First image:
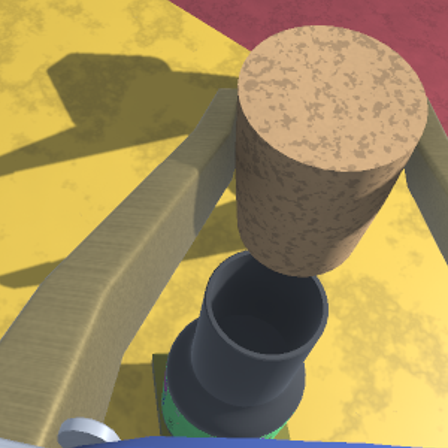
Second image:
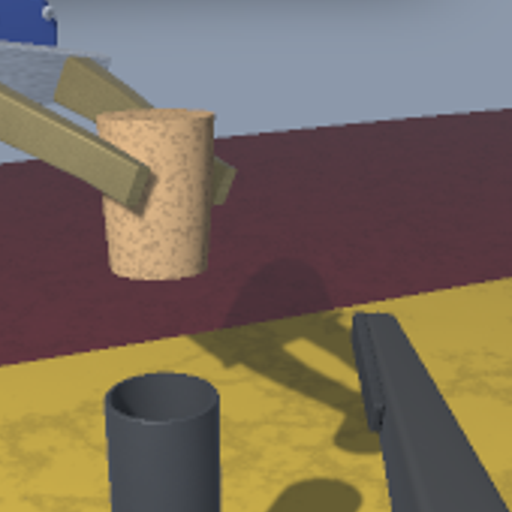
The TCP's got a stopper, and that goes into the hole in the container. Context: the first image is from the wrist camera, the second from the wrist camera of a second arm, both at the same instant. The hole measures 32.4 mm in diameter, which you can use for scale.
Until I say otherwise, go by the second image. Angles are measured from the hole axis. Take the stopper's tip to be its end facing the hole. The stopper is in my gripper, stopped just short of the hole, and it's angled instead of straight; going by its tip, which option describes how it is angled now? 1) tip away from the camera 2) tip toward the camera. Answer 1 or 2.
2
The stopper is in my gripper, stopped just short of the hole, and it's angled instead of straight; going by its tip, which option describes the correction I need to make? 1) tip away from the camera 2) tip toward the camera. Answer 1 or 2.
1
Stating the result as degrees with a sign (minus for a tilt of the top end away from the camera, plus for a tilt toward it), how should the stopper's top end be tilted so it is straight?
+6°
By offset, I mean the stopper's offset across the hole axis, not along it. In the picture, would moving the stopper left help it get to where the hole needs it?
Yes
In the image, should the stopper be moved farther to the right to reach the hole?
No
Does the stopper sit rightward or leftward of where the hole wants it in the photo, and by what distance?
Rightward, 1.0 mm
